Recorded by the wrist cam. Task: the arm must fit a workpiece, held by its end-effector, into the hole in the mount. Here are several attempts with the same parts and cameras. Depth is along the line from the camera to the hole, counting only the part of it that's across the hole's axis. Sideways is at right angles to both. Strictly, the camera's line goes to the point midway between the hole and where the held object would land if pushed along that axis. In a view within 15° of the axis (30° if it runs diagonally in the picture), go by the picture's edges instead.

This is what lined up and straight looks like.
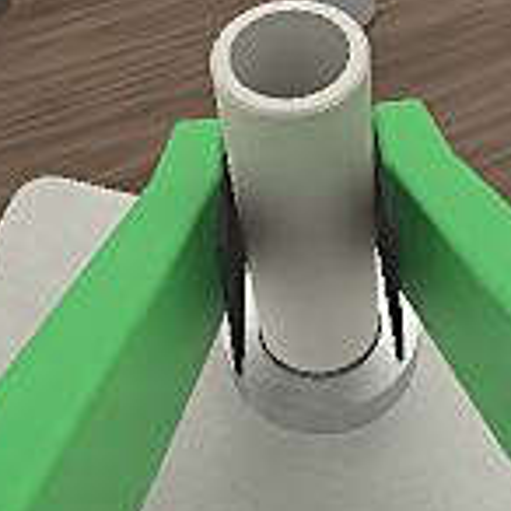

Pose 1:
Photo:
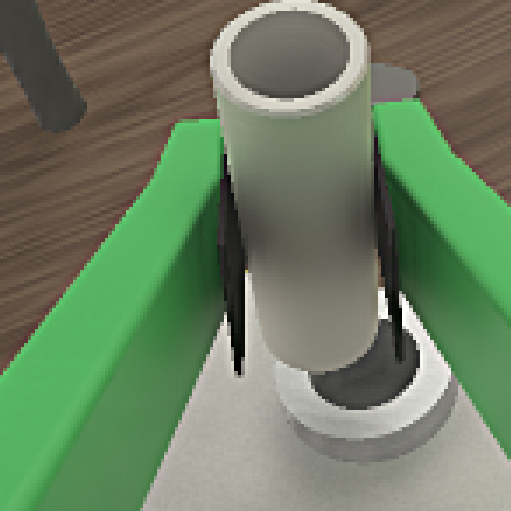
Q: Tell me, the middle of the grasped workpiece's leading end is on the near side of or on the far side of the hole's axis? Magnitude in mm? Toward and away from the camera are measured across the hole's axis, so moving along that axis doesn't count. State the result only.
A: 3.5 mm to the near side
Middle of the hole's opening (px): (363, 362)

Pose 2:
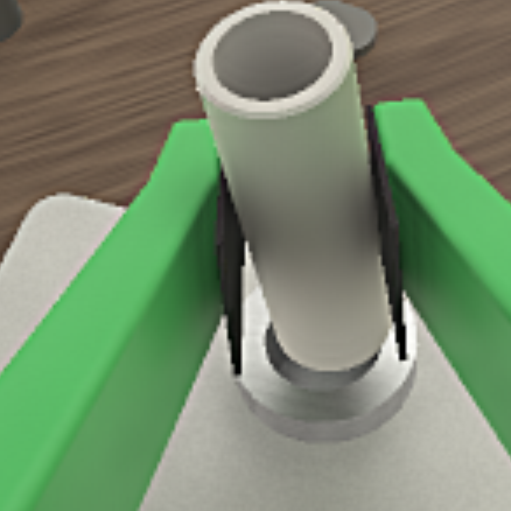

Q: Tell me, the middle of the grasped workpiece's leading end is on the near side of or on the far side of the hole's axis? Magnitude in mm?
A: 2.4 mm to the near side
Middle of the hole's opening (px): (323, 339)

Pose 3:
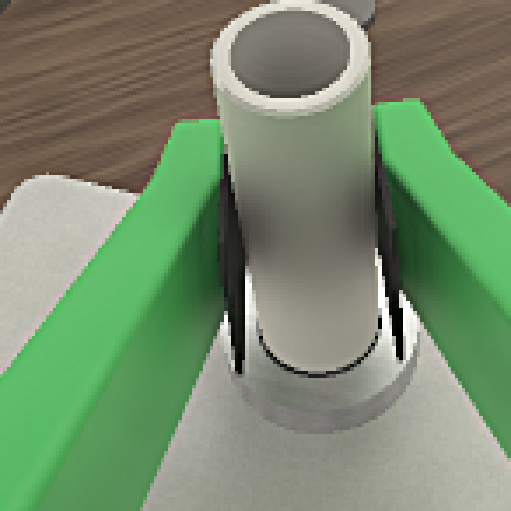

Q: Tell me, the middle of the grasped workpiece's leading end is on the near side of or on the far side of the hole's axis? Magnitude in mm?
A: 0.3 mm to the far side
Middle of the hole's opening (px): (319, 323)

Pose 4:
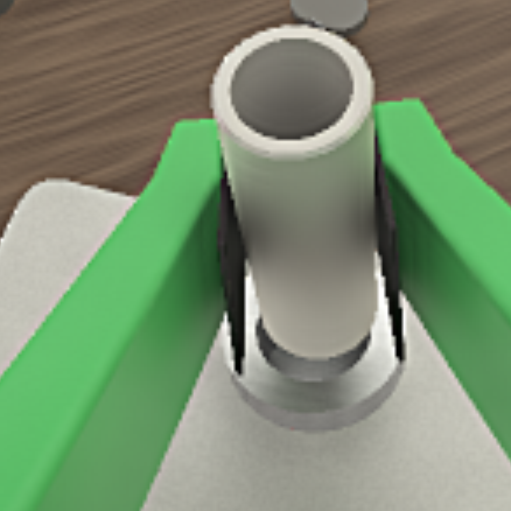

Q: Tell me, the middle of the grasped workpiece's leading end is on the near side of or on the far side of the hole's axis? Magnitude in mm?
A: 1.3 mm to the near side
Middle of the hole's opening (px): (313, 329)

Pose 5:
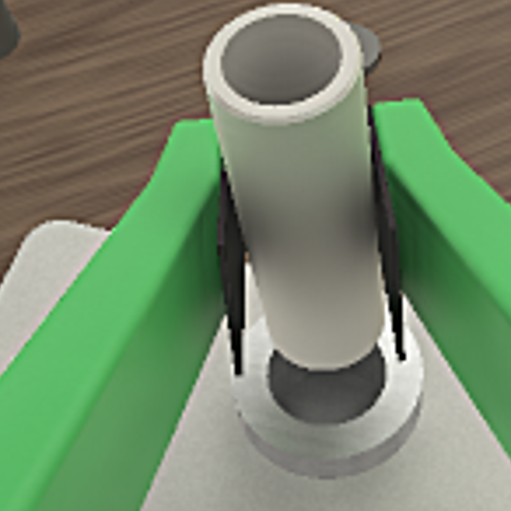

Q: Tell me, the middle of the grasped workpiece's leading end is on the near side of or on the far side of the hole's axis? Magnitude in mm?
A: 4.6 mm to the far side
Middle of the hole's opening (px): (326, 372)

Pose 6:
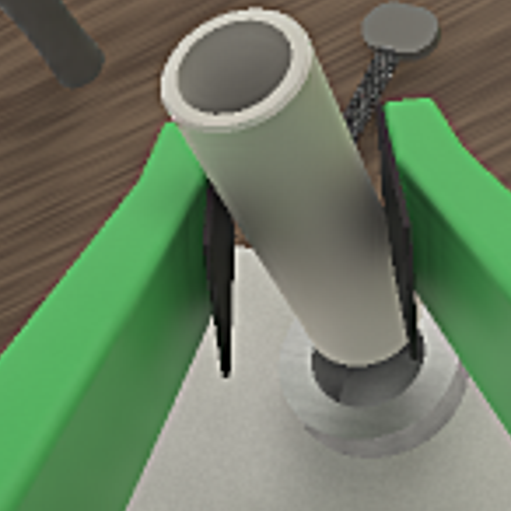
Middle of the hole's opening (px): (367, 355)

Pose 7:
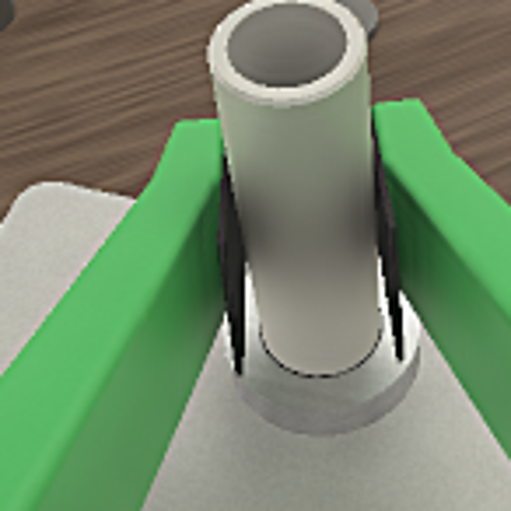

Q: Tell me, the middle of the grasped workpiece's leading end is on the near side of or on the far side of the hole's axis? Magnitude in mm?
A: 0.0 mm
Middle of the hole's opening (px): (321, 324)
